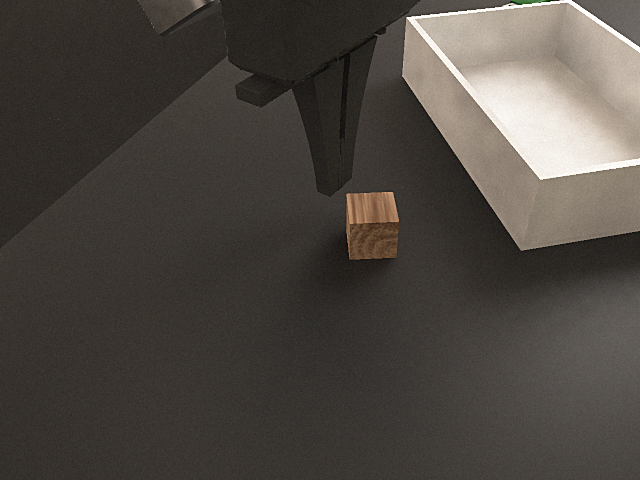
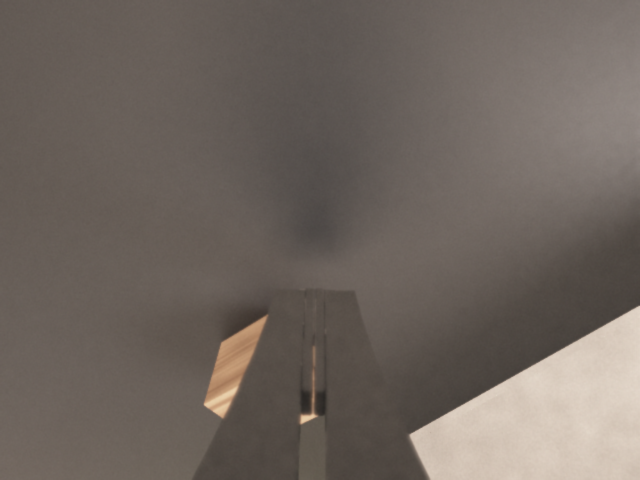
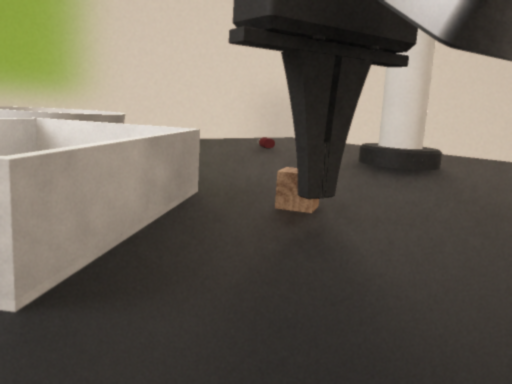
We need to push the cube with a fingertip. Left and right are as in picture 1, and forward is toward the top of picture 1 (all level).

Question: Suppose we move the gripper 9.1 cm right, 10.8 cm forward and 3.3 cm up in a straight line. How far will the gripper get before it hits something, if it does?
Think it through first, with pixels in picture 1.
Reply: Path of the gripper's tip: (334, 186) to (487, 26)
Height above the table: 1.2 cm to 4.5 cm
After 8.5 cm, a finger hits the tray at (447, 66).
Answer: About 8.5 cm
